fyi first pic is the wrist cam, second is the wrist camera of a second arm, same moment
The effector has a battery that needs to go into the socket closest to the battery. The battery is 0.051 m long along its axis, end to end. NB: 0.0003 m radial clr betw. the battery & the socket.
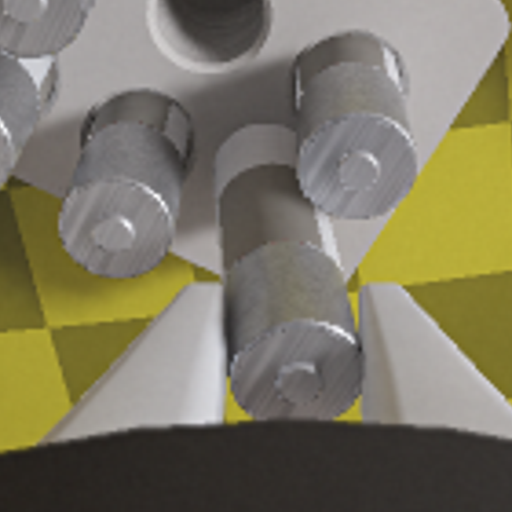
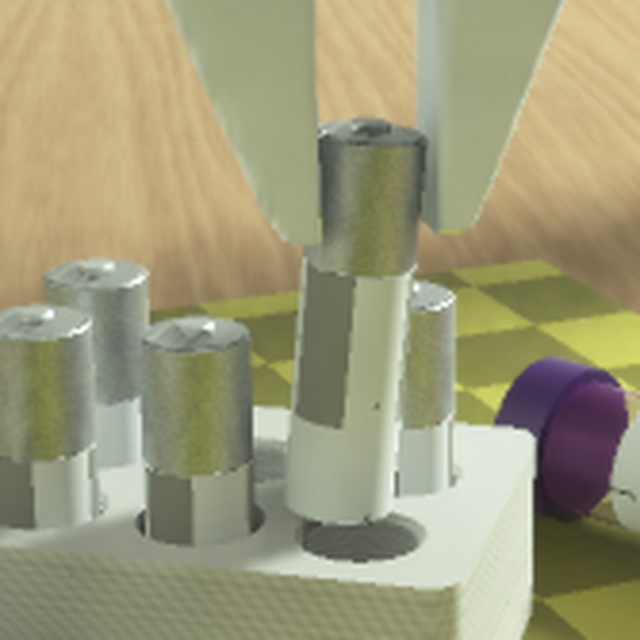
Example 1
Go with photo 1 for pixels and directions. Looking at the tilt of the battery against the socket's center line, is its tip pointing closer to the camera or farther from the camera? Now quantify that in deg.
Closer, 0.1 deg
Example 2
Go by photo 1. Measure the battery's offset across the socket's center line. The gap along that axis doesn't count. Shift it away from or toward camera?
Away
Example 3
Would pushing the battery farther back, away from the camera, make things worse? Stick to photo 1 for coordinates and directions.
No
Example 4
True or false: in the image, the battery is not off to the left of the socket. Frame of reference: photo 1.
False
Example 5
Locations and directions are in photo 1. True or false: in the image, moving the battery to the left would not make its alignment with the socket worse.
False
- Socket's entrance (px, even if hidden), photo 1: x=273, y=208
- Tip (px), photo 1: x=263, y=168
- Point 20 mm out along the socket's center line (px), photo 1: x=271, y=280
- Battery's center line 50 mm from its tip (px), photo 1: x=298, y=379
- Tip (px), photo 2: x=337, y=505
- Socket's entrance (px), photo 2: x=360, y=535
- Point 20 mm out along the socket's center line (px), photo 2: x=359, y=388
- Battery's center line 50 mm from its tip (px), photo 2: x=370, y=131
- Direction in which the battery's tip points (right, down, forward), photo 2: [-0.09, 0.95, 0.31]
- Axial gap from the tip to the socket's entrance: 1.4 mm
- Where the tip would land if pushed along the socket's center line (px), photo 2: x=337, y=515
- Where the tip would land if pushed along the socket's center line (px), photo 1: x=263, y=164
